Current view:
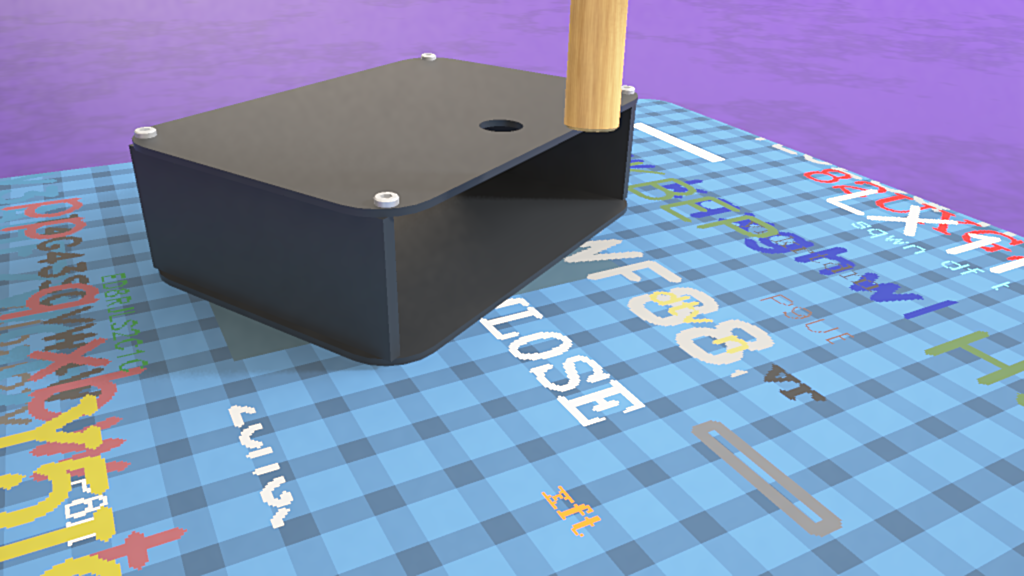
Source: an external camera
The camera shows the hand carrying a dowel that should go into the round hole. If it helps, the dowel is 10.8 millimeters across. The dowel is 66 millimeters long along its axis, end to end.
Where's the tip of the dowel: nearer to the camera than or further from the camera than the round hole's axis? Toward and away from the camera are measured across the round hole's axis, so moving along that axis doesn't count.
Nearer

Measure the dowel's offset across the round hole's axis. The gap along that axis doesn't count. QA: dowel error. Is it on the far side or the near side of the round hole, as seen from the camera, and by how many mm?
Near side, 38 mm

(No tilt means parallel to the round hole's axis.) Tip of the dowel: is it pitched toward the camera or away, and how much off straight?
Toward, 7.2°

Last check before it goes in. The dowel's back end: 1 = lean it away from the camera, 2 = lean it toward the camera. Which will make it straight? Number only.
2

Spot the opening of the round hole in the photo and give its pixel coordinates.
(501, 125)

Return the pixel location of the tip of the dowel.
(591, 127)

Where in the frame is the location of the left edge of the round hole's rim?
(479, 124)

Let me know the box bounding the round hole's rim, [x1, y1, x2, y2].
[479, 119, 523, 132]

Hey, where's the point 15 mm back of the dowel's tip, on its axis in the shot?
(596, 48)

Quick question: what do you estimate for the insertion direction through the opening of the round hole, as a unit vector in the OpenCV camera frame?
[-0.02, 0.89, 0.46]

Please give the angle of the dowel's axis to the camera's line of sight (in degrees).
81.1

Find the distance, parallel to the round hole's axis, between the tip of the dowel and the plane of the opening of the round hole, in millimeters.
11 mm

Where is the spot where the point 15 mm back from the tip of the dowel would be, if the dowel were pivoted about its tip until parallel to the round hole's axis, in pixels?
(596, 49)

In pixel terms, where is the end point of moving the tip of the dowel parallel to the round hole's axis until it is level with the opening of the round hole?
(587, 182)

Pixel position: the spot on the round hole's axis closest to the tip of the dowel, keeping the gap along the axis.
(502, 79)
